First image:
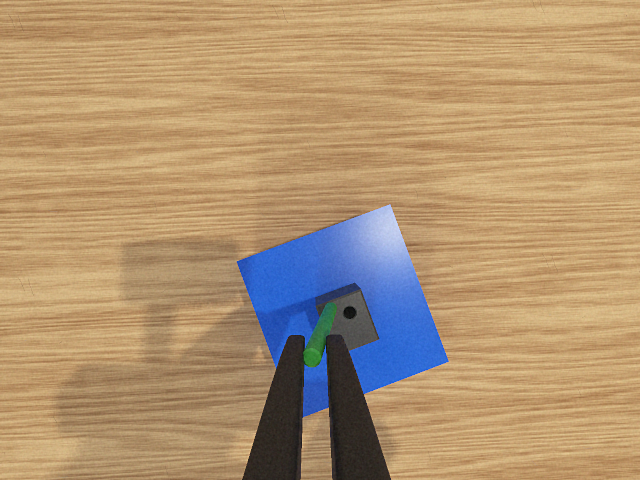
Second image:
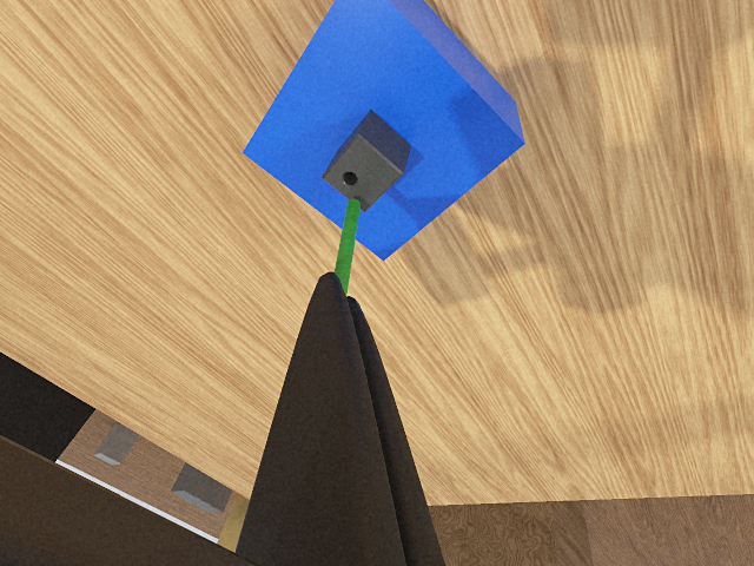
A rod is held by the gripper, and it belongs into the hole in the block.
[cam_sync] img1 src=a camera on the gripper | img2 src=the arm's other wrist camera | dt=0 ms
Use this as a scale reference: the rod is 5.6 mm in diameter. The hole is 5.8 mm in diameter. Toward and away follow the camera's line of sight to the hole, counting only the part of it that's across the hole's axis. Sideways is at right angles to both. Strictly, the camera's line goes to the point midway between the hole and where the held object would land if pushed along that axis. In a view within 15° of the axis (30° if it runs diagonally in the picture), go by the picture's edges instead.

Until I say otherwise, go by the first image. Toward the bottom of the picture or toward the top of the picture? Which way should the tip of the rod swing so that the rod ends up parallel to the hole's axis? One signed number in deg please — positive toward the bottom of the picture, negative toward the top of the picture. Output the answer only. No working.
+2.5

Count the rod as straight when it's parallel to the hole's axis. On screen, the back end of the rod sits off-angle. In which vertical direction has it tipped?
Down

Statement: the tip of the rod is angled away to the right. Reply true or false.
true

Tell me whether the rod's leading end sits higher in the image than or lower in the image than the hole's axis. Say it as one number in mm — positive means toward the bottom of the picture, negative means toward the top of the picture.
-2.9

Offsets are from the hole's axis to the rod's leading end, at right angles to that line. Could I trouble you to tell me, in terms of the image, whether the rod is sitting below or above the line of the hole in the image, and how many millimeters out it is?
Above, 2.9 mm
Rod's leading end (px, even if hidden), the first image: [331, 307]
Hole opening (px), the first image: [349, 312]
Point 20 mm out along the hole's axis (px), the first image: [354, 322]
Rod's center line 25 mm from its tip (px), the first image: [325, 323]
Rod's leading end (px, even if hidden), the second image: [354, 203]
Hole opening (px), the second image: [349, 179]
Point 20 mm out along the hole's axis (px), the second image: [337, 205]
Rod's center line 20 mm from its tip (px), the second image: [348, 235]
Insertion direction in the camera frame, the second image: [0.18, -0.67, 0.72]
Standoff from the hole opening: 2.9 mm
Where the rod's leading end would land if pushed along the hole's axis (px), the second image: [355, 199]
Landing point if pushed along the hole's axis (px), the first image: [330, 306]

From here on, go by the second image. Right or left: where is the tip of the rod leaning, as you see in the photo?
left

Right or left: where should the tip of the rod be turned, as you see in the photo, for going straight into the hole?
right
